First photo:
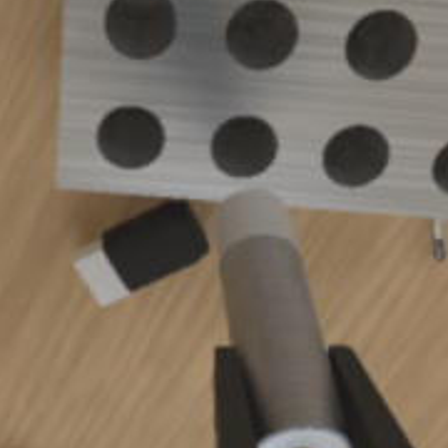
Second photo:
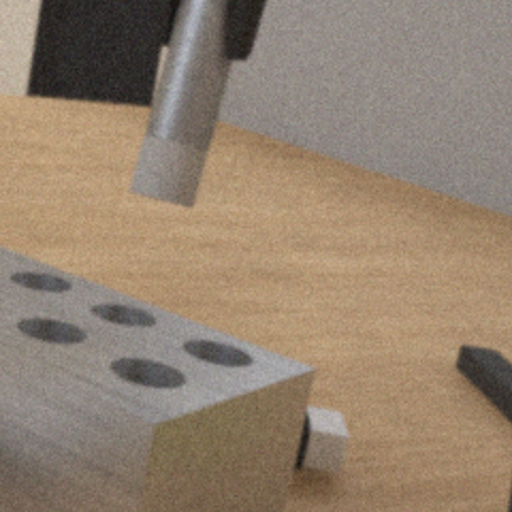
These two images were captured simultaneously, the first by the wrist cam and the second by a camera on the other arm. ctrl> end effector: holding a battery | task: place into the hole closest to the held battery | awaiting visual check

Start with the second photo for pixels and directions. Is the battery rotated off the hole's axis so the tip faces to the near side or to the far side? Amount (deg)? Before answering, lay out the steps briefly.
If it were straight, the battery would be seen about 79° from end-on
It's seen about 91° from end-on
Its rear end leans 91 - 79 = 12° to the far side, so its tip points to the near side
Answer: 12° to the near side
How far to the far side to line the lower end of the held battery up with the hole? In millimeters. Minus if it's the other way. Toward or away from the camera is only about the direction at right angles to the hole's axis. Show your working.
The second photo: tip at [160, 200], hole at [124, 315]
The first photo: tip at [249, 218], hole at [244, 147]
Let g be the gap along the axis, d the offset away from the second photo's camera, and s the offset to the right in the second photo
s ≈ 4.4 mm
In the second photo it looks 33.1 mm out along the axis: 0.96 g + 0.29 d = 33.1
In the first photo it looks 16.5 mm out along the axis: 0.4 g + 0.91 d + 0.15 s = 16.5
Solving: g = 33.7 mm, d = 2.6 mm
Answer: -2.6
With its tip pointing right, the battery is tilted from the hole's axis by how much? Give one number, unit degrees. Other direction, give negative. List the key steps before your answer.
Tip at [160, 200]
50 mm back along its center line: [207, 26]
If it were straight, that would be at [193, 21]
The difference has a component of 15.3 px right
At about 3.69 px/mm, that's 15.3 / 3.69 = 4.1 mm
Its rear end leans asin(4.1 / 50) = 5° that way, so its tip points left
Answer: -5
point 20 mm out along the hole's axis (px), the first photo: [253, 177]
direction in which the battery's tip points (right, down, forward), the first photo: [-0.04, -0.62, 0.78]
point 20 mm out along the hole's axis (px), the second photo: [136, 247]
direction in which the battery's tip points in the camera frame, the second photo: [-0.26, 0.97, 0.01]
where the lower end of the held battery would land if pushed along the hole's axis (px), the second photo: [139, 315]
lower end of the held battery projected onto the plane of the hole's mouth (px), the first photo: [234, 162]
